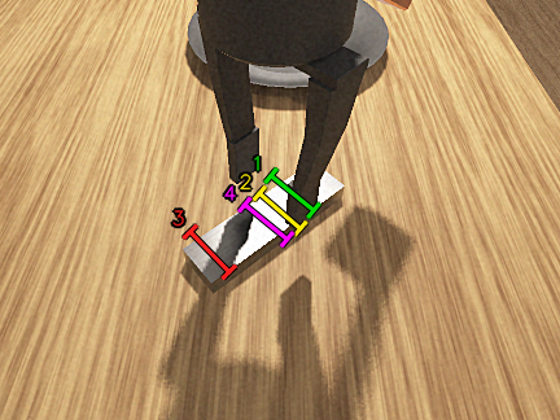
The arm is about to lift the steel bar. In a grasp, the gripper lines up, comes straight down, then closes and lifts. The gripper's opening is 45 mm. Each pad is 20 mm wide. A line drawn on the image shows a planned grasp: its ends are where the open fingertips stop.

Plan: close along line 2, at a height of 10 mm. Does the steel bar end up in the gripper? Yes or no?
Yes
